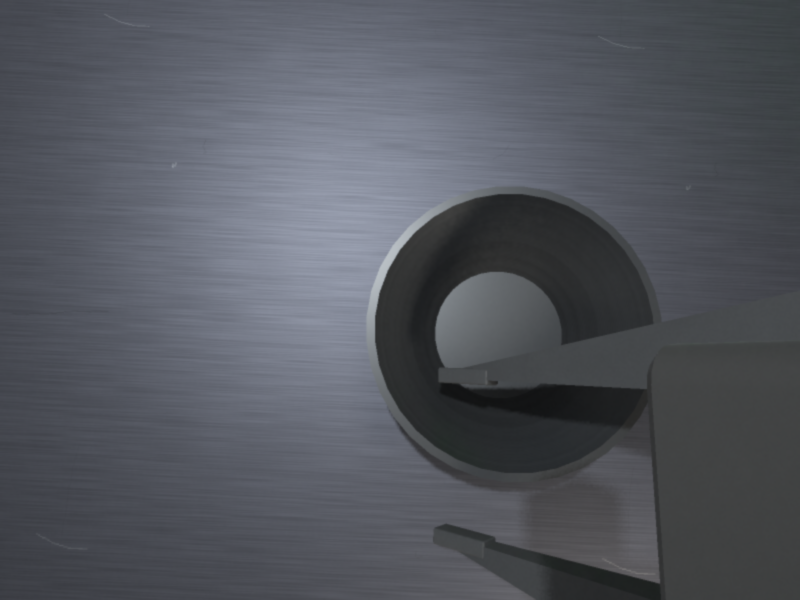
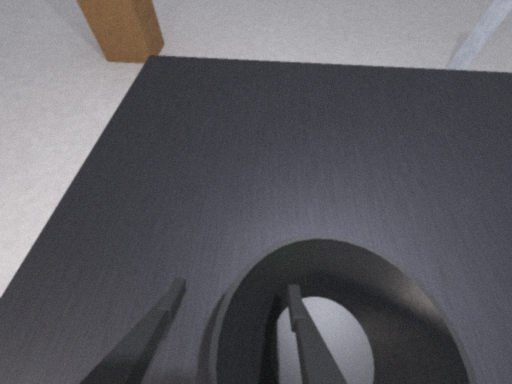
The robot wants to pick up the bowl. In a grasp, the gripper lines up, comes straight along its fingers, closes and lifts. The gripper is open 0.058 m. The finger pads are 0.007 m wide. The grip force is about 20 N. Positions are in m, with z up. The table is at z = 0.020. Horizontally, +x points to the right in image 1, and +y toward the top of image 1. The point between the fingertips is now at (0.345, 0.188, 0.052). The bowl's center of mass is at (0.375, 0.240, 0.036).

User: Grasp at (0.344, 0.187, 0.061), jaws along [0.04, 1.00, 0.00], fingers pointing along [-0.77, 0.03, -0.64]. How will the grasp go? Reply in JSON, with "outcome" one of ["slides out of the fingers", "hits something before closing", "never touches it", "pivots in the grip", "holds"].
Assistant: {"outcome": "slides out of the fingers"}
